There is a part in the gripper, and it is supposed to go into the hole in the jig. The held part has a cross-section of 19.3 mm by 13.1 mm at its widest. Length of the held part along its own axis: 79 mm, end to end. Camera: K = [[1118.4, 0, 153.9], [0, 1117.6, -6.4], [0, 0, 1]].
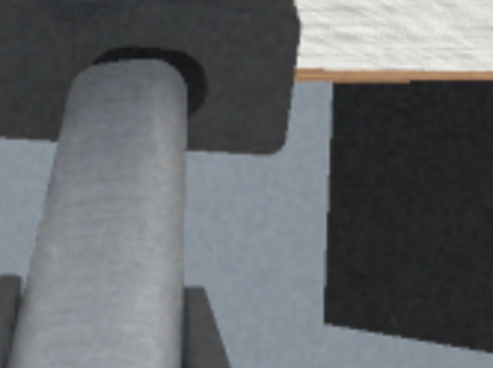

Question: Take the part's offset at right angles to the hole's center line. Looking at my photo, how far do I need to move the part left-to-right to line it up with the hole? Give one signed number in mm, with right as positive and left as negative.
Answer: +3.1 mm

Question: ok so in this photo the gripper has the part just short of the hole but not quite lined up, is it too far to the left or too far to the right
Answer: too far to the left

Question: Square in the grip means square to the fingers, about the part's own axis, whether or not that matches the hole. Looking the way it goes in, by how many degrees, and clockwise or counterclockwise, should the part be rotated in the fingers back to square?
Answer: It should be rotated 14° clockwise back to square.

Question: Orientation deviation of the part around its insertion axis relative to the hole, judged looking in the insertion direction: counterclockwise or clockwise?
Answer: counterclockwise

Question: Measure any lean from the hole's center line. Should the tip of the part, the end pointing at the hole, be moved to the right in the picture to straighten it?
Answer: No
